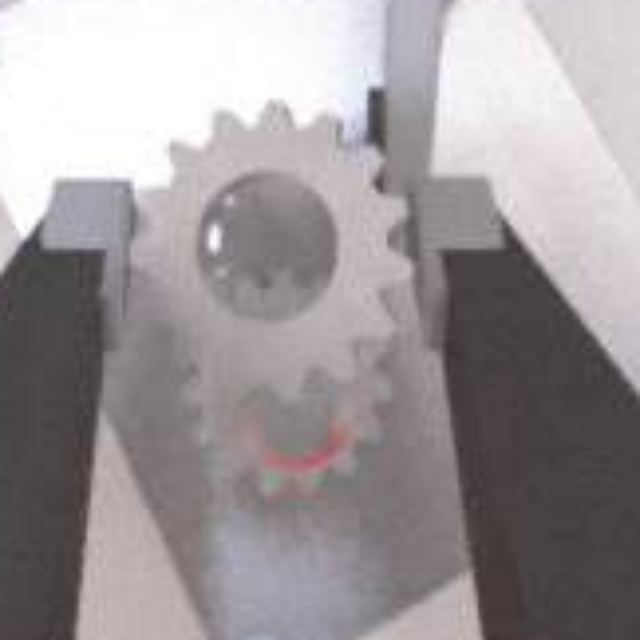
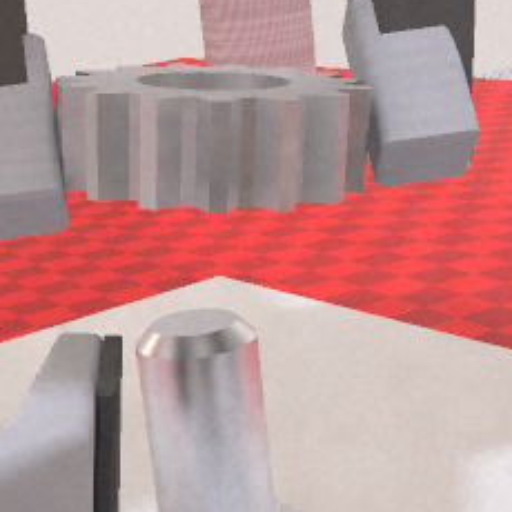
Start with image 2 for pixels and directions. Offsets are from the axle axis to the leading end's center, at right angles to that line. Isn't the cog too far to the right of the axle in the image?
Yes
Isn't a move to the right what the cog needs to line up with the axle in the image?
No
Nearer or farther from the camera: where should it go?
farther
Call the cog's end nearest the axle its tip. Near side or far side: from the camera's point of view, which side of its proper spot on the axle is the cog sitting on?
Near side
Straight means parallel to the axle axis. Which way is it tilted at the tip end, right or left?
left
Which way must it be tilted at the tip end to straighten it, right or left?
right
